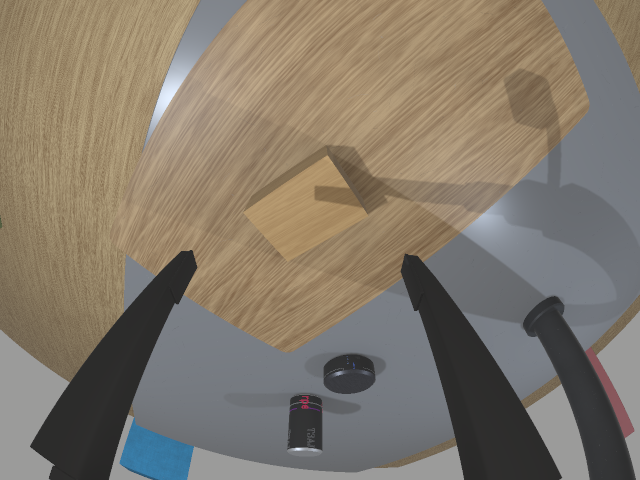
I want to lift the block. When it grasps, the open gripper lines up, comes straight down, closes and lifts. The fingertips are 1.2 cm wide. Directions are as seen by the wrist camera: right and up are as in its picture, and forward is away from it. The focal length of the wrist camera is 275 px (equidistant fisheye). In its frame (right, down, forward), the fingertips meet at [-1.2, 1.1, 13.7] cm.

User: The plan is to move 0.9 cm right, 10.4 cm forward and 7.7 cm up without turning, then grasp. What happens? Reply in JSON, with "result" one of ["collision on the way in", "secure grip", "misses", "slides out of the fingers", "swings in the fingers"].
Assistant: {"result": "slides out of the fingers"}

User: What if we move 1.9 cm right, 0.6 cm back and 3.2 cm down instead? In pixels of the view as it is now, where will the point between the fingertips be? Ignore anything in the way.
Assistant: [334, 327]

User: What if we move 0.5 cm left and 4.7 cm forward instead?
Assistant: [294, 256]

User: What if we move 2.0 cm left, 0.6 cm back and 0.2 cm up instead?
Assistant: [254, 258]

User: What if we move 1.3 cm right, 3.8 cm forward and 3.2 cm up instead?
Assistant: [322, 207]
